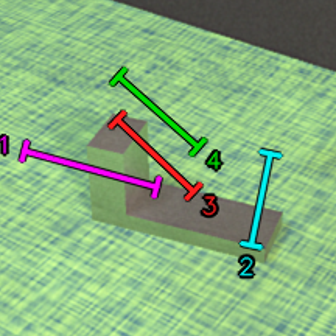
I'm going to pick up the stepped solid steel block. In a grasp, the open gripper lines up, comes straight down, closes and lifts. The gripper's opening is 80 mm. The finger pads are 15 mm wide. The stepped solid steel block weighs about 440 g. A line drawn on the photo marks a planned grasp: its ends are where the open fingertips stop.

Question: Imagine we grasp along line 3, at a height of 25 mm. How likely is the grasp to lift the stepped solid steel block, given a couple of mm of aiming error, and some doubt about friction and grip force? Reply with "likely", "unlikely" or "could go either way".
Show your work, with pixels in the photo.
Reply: Open fingertips: [117, 119] and [193, 191]
Way in: clear.
The fingers overlap it by 24 mm from their tips.
They meet a corner or a slope.
That's too steep for friction to hold.
Answer: unlikely
